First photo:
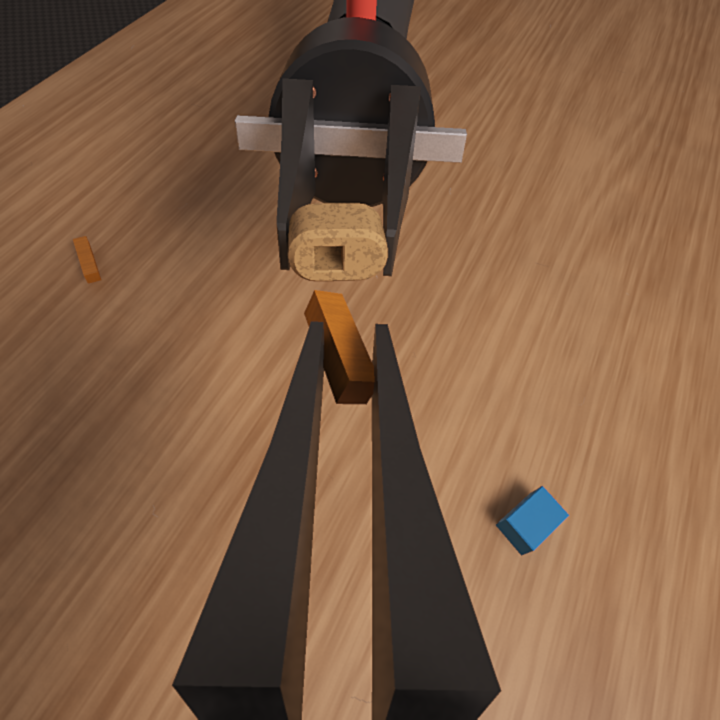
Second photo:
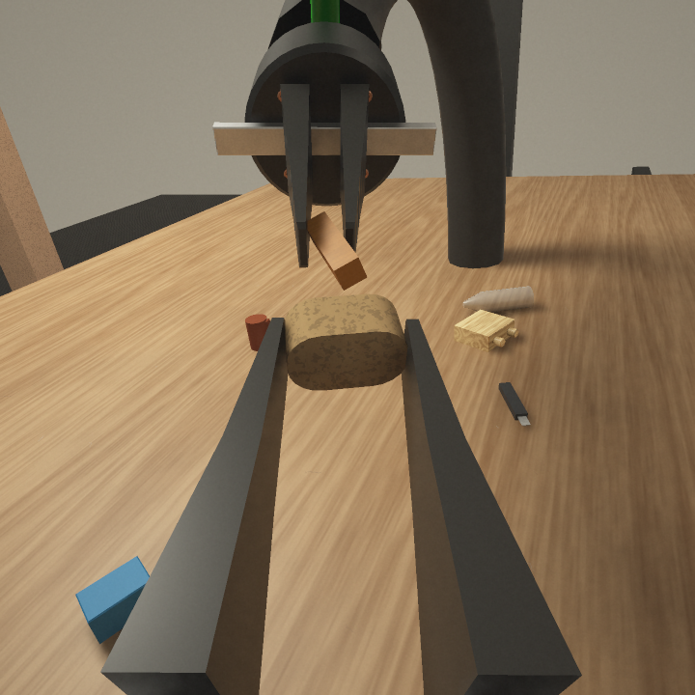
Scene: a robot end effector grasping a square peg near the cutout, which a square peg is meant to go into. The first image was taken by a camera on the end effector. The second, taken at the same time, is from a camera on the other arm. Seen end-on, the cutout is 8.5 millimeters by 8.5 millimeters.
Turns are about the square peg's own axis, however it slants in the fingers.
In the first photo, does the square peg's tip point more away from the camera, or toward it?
Away

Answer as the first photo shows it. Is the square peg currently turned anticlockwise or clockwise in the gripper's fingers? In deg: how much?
Clockwise, 22°
